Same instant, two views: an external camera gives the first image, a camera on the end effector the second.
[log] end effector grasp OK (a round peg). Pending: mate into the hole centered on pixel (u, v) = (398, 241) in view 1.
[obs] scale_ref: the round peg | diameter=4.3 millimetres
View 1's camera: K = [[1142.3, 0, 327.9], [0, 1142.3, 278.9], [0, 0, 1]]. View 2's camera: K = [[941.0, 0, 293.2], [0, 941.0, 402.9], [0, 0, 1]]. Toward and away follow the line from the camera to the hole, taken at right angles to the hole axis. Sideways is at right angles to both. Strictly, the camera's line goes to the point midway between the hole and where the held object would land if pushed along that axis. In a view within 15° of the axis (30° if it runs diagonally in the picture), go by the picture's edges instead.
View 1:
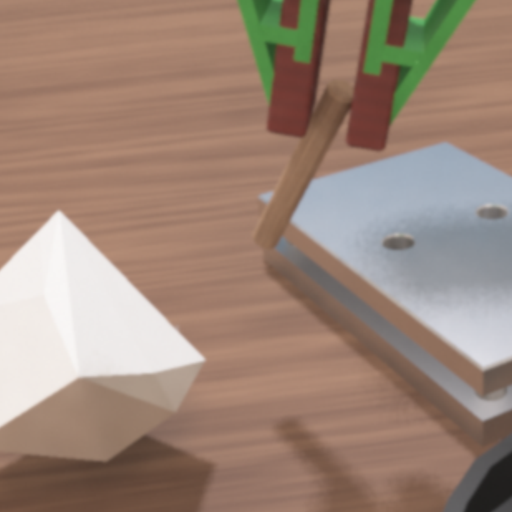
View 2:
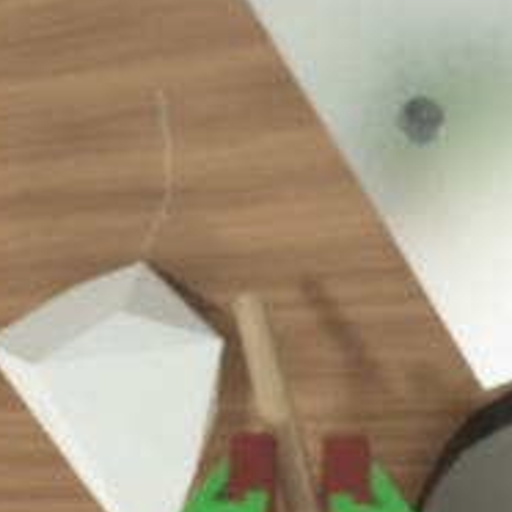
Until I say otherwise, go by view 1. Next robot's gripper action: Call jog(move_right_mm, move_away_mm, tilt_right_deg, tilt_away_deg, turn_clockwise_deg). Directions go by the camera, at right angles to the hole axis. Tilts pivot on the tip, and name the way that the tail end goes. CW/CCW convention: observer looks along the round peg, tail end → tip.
jog(22.3, 20.3, -23, 24, 0)
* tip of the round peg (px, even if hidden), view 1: (264, 239)
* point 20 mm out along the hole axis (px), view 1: (394, 137)
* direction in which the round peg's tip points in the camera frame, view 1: [-0.35, 0.57, 0.74]
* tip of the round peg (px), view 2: (248, 300)
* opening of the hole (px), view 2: (420, 120)
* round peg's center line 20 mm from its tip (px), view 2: (280, 422)
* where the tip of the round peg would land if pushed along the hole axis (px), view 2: (271, 257)
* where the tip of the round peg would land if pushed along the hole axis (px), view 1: (271, 307)
